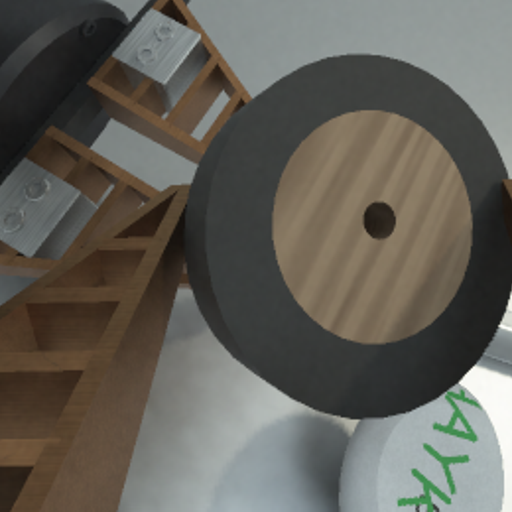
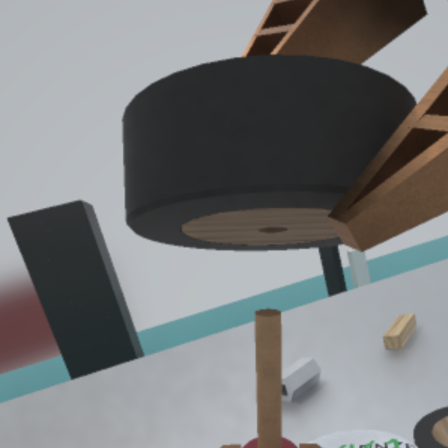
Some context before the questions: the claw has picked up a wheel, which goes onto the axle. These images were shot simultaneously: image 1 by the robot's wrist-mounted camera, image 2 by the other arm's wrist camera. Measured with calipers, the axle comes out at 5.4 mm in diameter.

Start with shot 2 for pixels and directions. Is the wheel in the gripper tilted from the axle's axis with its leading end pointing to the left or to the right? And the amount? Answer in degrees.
Right, 1 deg

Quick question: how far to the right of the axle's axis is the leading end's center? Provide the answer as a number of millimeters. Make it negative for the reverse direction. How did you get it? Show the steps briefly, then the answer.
Leading end at [272, 229], axle at [267, 312]
Gap along the axis ≈ 16.0 mm
Pushed straight on, it lands at [273, 311]
Its miss has a component of 5.7 px to the right
Scale that way ≈ 5.01 px/mm
Offset = 5.7 / 5.01 = 1.1 mm
So: 1.1

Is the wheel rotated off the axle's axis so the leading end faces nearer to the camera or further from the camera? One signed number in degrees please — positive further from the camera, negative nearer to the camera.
-18

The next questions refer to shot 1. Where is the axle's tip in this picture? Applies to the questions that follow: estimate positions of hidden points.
[323, 230]

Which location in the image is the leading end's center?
[334, 223]

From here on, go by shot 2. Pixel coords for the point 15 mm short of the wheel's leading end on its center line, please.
[270, 149]

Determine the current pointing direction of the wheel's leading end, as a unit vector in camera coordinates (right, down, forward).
[0.03, 1.00, 0.02]

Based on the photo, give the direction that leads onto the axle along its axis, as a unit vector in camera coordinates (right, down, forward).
[0.02, 0.95, 0.32]

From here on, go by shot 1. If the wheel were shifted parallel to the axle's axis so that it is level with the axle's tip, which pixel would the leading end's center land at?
[324, 237]
